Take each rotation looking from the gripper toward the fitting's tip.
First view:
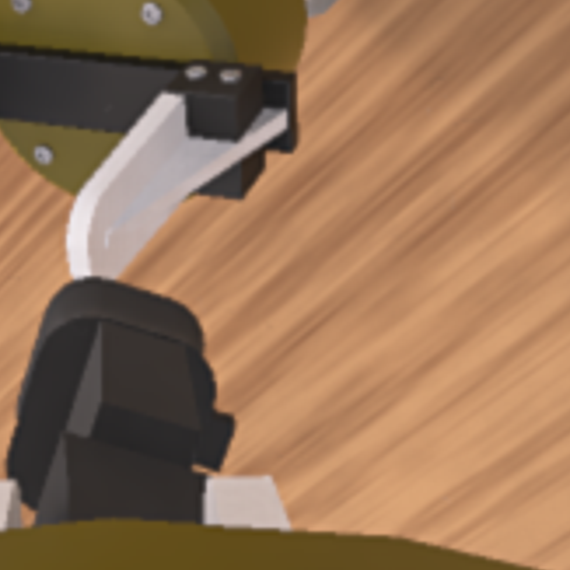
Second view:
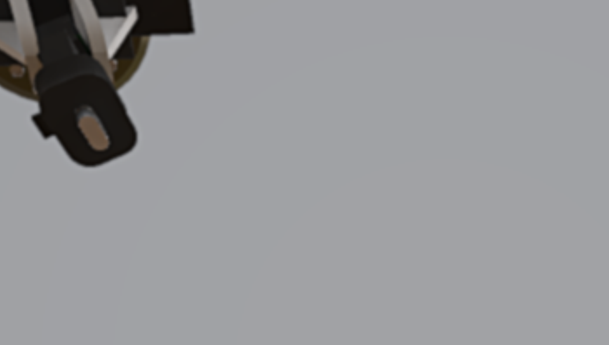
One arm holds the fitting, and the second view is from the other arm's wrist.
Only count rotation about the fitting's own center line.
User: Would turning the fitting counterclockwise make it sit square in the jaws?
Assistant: yes

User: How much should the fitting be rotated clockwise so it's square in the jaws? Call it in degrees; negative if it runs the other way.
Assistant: -18
